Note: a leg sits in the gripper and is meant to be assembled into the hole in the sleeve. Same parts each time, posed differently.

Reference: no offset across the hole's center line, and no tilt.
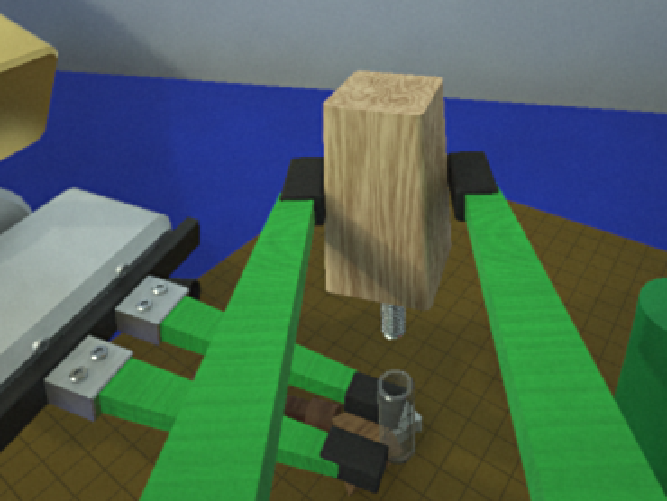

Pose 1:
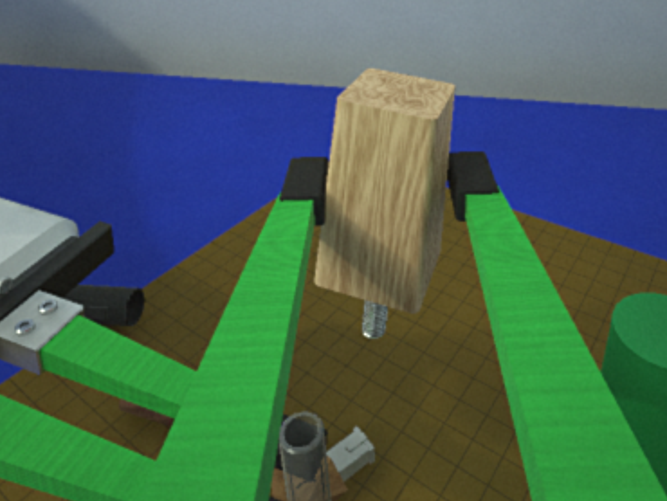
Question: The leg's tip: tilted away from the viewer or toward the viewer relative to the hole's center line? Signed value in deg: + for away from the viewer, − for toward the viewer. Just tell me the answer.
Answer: 1
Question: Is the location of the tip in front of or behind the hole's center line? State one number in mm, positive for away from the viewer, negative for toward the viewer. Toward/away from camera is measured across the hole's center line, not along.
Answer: 23
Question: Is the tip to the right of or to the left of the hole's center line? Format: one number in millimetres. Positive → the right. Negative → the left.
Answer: 19

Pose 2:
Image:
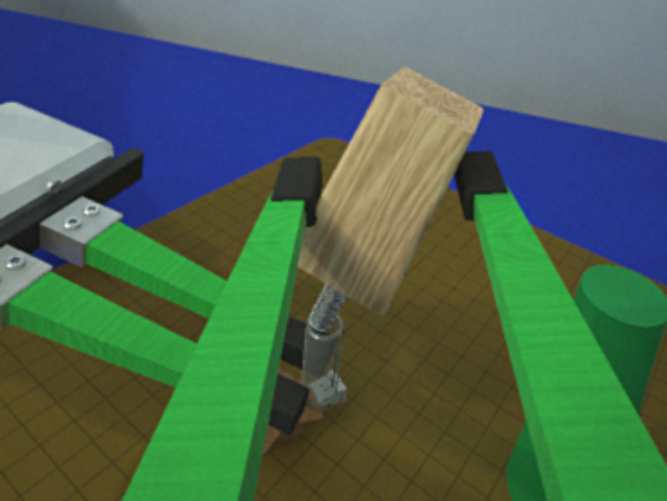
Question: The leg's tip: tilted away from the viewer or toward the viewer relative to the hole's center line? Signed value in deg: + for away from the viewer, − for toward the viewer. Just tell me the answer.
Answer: -1
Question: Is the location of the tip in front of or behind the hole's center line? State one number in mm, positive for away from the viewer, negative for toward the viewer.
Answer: -3
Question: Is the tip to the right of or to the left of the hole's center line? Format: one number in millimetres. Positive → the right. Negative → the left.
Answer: -2

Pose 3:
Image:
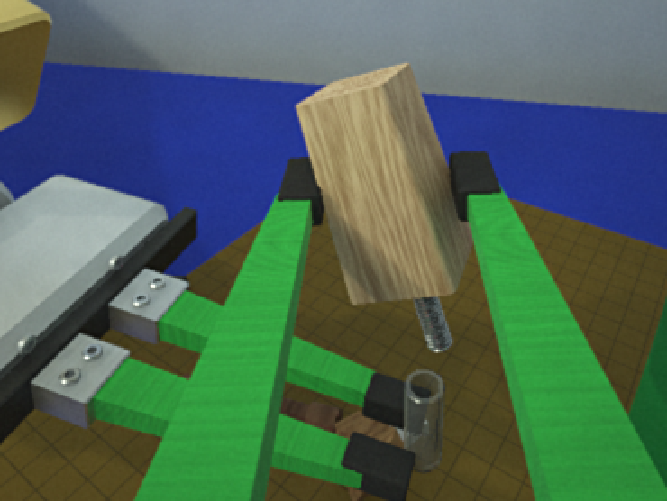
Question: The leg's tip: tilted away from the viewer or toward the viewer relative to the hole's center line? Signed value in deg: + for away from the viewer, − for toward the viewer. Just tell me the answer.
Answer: -10
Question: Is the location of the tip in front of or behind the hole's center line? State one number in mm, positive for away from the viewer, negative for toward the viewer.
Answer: 2
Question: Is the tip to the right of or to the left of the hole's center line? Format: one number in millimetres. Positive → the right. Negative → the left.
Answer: 4

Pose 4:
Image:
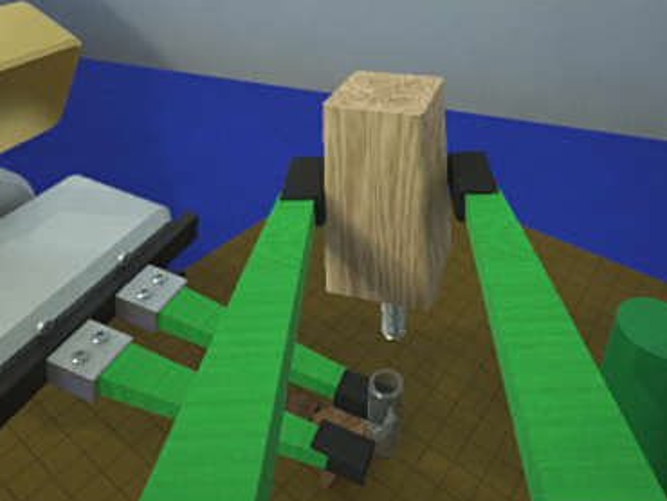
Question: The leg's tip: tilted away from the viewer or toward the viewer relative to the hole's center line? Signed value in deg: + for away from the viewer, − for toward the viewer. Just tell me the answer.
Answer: 1
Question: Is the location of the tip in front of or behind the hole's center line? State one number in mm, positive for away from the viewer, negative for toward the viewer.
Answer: -7
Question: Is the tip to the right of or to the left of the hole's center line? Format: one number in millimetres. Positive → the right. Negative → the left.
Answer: 1

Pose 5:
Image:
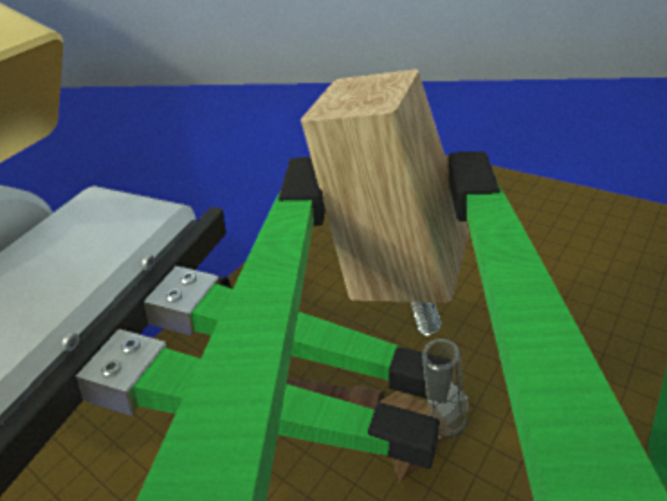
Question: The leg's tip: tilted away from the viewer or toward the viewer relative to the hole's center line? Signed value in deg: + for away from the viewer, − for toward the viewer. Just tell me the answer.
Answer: 0
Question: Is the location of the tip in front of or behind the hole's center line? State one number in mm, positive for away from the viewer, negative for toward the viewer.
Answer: 3
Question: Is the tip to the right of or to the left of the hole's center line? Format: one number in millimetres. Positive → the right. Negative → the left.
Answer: -2

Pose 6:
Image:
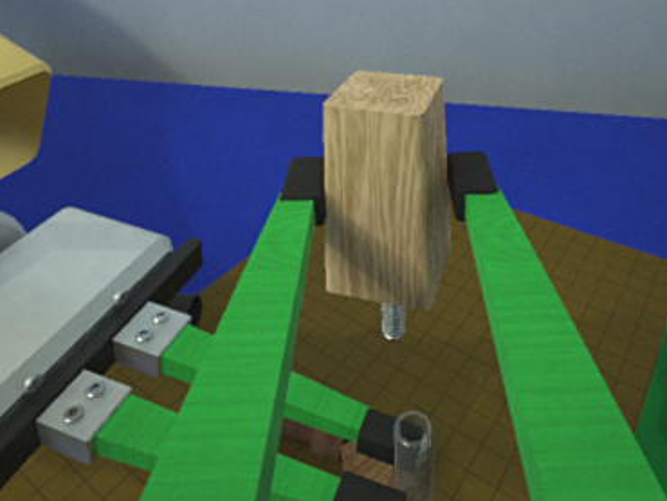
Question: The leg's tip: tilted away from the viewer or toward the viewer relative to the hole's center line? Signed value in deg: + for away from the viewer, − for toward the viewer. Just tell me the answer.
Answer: 0
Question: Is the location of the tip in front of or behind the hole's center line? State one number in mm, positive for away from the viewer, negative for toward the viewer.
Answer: 12
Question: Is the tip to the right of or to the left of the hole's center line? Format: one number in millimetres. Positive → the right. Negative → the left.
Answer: -4

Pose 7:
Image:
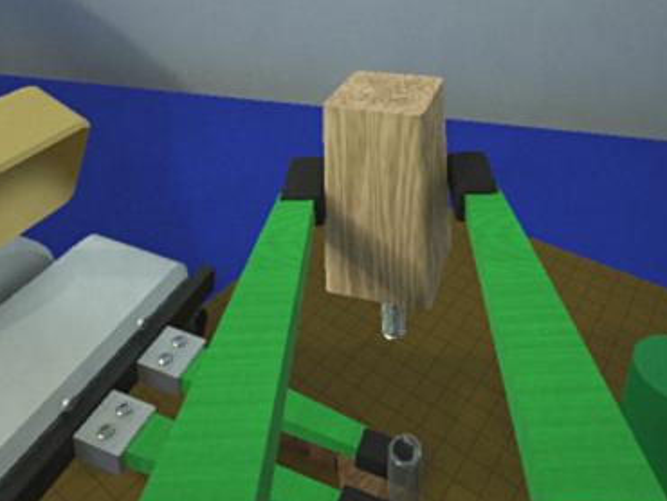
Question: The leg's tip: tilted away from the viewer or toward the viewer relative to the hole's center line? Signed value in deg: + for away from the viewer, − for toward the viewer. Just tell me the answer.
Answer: 0
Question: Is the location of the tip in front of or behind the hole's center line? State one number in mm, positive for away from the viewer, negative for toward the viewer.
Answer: -1
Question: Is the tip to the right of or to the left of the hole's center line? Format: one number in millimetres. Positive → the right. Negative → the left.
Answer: -3
